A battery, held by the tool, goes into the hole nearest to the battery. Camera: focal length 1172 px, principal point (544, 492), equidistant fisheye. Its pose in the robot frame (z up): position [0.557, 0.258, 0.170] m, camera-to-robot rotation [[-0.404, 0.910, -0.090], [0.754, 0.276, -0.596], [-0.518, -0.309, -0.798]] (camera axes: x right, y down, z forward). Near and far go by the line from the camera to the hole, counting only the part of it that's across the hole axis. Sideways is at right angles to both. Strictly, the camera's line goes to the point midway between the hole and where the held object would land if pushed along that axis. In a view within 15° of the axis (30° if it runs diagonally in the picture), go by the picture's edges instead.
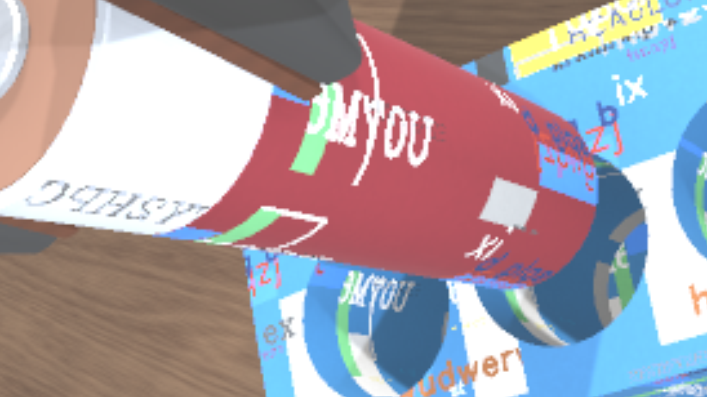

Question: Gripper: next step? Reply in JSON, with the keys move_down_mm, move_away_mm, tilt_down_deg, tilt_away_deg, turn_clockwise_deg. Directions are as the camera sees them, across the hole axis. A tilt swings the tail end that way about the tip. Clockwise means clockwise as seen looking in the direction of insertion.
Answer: {"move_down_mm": 3.8, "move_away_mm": -2.6, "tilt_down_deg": -1, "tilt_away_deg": 3, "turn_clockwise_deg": 0}

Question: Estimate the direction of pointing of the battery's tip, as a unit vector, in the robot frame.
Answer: [-0.32, -0.22, -0.92]

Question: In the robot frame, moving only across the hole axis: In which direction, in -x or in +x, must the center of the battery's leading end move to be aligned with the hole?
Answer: +x

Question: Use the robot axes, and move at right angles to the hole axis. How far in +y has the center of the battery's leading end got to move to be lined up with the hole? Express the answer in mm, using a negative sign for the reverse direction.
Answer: 2

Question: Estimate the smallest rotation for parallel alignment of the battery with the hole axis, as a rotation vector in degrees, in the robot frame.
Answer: [3, -1, -1]
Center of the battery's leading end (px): (512, 196)
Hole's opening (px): (555, 246)
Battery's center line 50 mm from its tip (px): (204, 104)
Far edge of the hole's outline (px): (475, 219)
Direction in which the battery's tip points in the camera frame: [0.44, -0.07, 0.89]
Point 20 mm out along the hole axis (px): (462, 218)
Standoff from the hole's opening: 8 mm
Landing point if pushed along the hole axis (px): (547, 209)
